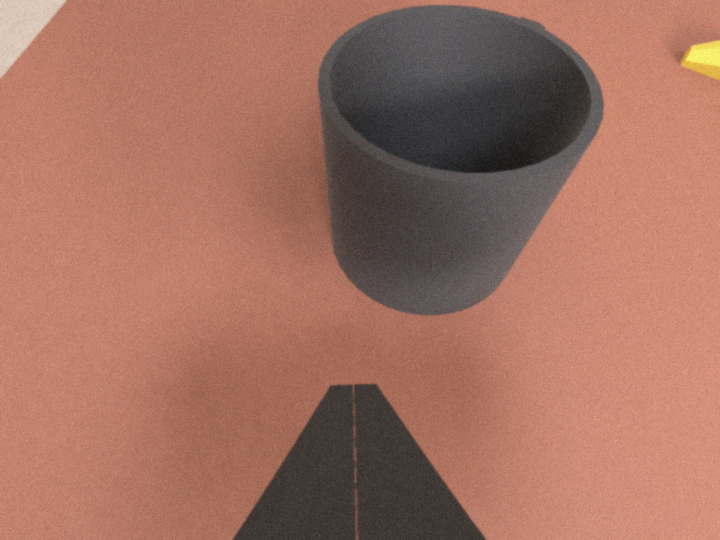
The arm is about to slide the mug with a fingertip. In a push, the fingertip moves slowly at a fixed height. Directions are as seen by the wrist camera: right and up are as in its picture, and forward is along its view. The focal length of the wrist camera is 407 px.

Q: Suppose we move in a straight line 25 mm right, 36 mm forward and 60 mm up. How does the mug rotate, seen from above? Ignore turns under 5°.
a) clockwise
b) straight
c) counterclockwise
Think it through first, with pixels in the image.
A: The push goes from [353, 407] to [425, 200].
In the image, it goes mostly up.
The center of mass is at [440, 175]. Projected to the push's height, it's at [445, 153].
The push's line passes through the center of mass.
Pushing up, through the center of mass, slides it with almost no turn.
Answer: b
